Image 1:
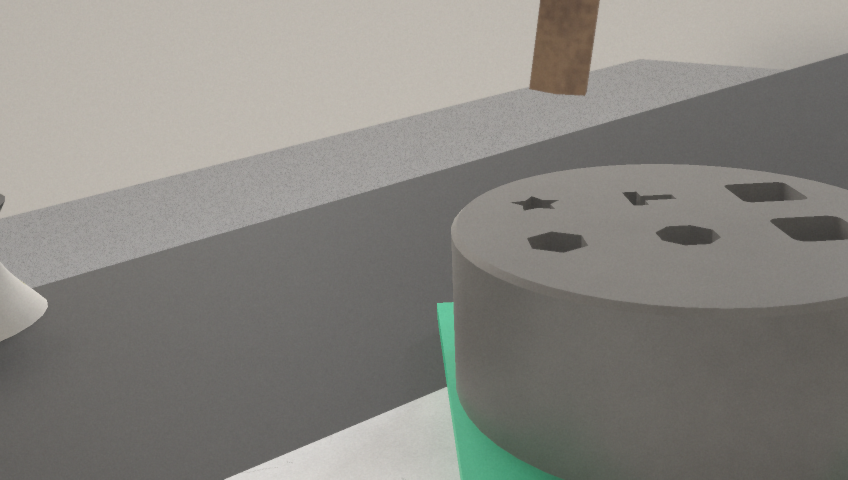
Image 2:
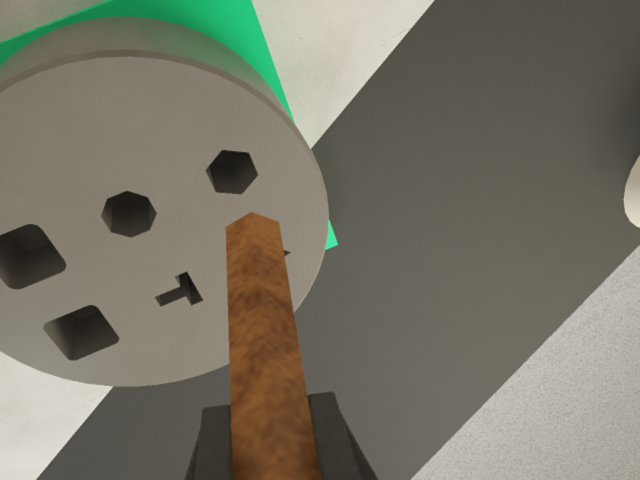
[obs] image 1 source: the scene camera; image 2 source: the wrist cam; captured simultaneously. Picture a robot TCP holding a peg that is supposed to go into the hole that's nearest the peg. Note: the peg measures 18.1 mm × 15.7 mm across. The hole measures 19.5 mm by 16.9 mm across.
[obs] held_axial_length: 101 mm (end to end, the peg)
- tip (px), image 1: [558, 90]
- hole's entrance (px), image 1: [557, 241]
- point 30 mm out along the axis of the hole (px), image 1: [558, 144]
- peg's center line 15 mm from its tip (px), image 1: [565, 37]
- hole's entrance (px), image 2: [232, 172]
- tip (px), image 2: [253, 236]
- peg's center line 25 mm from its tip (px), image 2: [258, 292]
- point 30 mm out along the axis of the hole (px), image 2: [244, 211]
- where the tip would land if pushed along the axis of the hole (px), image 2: [232, 173]
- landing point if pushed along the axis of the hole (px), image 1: [556, 241]
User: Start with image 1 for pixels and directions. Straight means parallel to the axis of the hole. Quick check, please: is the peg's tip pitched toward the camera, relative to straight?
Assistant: Yes
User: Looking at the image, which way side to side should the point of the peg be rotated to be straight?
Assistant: Right
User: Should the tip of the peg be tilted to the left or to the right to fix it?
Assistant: The tip should be tilted to the right.
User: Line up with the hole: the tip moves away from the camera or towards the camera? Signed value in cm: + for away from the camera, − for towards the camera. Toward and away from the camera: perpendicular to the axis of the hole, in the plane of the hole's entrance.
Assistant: -0.02
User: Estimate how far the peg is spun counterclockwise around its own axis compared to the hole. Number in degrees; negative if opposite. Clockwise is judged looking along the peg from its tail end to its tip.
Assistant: -16
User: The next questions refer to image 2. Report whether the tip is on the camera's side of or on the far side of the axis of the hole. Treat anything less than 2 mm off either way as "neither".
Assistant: neither
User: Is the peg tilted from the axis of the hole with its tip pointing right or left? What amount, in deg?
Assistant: 7 deg right
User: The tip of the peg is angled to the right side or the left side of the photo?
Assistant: It is angled to the right side.
